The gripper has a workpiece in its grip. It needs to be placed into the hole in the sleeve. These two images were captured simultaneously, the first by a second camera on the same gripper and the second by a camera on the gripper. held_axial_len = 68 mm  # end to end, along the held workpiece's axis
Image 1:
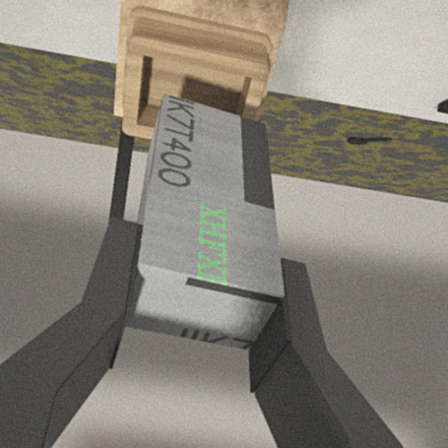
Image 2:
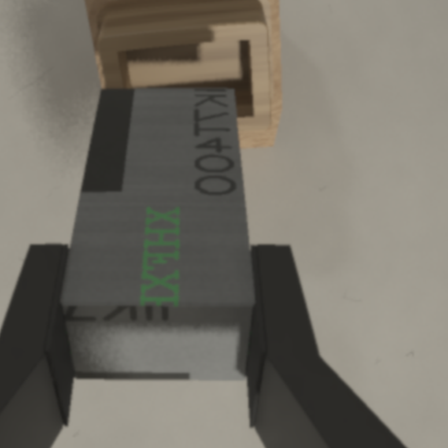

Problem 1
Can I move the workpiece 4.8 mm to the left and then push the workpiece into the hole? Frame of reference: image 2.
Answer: No. That move goes the wrong way. Twist the workpiece 6° anticlockwise, as seen from its rear end. Shift the workpiece 4.8 mm to the right. Then guide it straight in.
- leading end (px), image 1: [205, 138]
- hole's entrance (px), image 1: [192, 102]
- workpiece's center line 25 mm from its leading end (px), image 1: [203, 189]
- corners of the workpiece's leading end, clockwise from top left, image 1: [163, 92], [265, 123], [242, 178], [148, 152]
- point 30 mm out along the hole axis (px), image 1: [188, 155]
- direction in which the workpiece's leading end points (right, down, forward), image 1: [-0.01, -0.75, 0.67]
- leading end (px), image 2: [167, 123]
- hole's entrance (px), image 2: [187, 84]
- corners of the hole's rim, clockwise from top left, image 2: [116, 51], [250, 39], [254, 116], [130, 127]
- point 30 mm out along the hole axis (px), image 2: [187, 147]
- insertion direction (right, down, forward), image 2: [-0.01, -0.75, 0.67]
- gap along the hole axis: 19.3 mm
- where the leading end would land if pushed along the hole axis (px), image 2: [169, 85]
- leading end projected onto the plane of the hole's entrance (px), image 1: [206, 105]
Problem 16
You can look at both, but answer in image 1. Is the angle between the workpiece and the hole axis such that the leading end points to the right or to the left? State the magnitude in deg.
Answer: 0°
